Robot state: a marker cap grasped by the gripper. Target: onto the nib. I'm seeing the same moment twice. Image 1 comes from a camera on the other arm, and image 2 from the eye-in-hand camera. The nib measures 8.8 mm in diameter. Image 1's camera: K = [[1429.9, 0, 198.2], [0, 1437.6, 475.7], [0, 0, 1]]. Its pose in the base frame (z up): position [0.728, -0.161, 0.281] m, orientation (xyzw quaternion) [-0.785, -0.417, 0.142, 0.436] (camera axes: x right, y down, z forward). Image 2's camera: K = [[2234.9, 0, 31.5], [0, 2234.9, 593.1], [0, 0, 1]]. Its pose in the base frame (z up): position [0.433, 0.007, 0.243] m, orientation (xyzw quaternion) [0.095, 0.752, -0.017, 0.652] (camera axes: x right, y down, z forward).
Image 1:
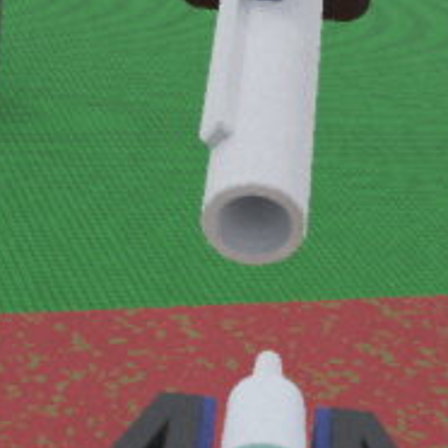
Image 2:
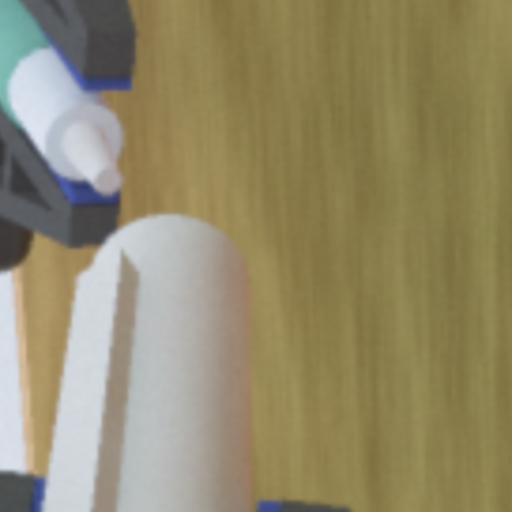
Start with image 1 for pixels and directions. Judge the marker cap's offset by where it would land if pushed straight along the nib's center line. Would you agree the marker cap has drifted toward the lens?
Yes
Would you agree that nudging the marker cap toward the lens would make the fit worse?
Yes
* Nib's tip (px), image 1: (268, 361)
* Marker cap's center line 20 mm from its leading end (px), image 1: (263, 129)
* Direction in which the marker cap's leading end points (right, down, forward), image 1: [-0.10, 0.76, -0.64]
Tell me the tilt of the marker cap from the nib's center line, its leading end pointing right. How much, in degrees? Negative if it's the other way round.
-1
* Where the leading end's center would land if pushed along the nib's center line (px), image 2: (82, 151)
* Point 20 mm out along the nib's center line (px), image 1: (273, 283)
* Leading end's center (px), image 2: (169, 289)
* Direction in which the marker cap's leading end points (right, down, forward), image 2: [0.08, -0.54, 0.84]
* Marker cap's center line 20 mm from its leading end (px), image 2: (161, 401)
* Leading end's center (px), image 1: (253, 226)
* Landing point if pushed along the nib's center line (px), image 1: (243, 337)
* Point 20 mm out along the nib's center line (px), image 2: (164, 268)
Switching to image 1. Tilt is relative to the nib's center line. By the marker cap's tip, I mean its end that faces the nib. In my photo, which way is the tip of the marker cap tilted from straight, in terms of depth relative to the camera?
Away from the camera
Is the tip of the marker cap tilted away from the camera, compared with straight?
Yes
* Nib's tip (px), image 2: (108, 180)
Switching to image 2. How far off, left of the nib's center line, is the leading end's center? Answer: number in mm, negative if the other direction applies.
3
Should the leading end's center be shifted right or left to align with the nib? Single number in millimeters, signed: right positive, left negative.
3
